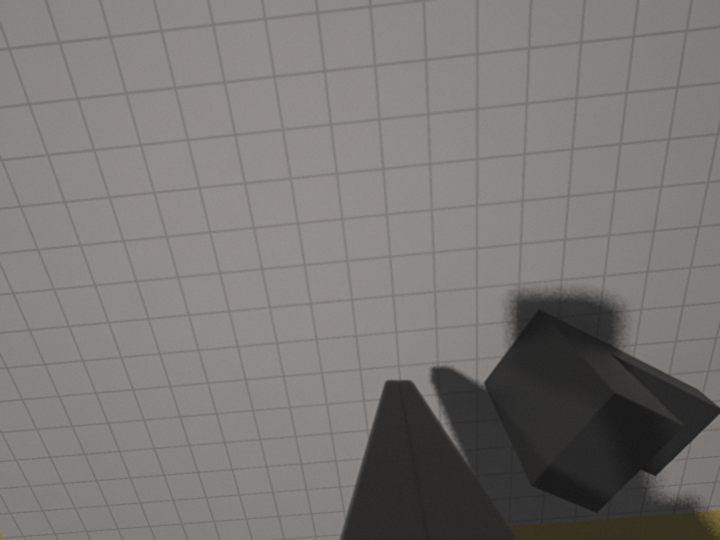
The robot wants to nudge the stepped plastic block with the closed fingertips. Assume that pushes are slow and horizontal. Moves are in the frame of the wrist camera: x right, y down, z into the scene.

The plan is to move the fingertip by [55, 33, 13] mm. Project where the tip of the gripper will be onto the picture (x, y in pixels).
[575, 482]

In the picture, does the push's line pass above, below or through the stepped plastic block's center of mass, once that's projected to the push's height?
Below it

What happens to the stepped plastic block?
It slides, and turns counterclockwise by about 25° (seen from above).

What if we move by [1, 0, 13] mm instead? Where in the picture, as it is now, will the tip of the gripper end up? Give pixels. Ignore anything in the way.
[397, 374]

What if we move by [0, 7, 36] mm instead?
[389, 379]

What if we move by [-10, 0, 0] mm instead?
[360, 386]
